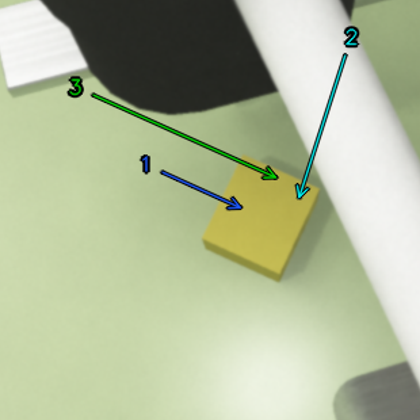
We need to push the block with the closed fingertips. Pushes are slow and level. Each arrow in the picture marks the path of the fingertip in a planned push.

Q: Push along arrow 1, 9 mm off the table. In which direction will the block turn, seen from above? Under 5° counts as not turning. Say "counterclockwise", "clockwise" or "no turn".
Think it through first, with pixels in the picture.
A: The push goes from (162, 172) to (240, 207).
In the picture, it goes mostly right.
The center of mass is at (261, 219).
The push's line passes through the center of mass.
Pushing right, through the center of mass, slides it with almost no turn.
Answer: no turn
